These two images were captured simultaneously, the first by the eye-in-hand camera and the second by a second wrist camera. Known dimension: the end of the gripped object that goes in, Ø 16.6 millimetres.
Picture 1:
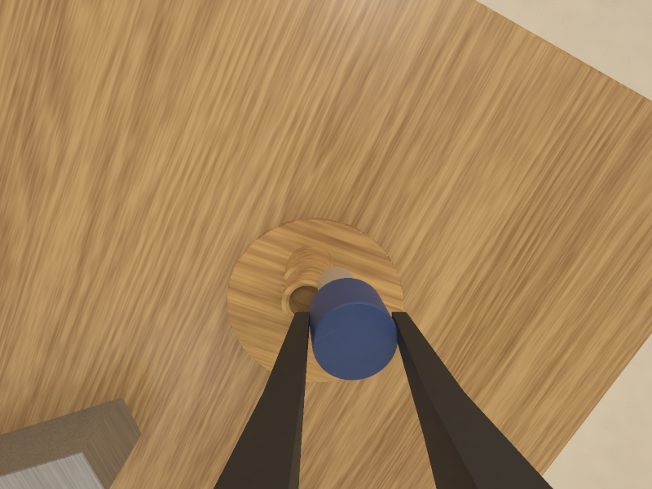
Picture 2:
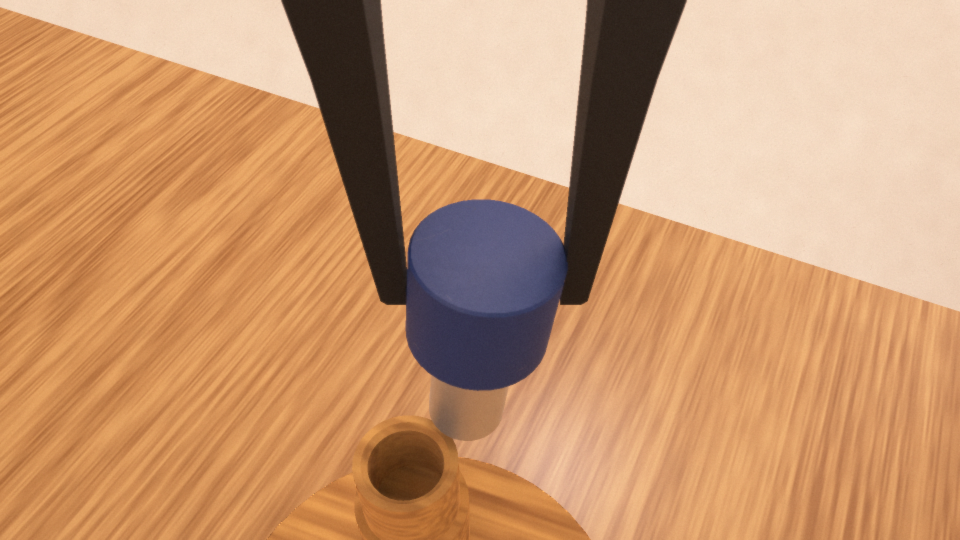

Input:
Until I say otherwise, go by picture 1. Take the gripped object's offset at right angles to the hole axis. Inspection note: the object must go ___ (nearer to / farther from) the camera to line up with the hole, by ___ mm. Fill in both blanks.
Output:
Farther from, 11.1 mm

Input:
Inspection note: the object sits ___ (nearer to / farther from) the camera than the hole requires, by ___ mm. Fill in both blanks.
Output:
Nearer to, 11.1 mm

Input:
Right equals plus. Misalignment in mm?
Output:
12.9 mm

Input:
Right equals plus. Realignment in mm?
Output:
-12.9 mm

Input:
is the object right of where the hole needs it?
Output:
yes

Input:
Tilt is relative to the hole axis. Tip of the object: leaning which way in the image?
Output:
Left

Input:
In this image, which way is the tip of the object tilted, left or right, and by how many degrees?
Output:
Left, 5 degrees

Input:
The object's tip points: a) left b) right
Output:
a
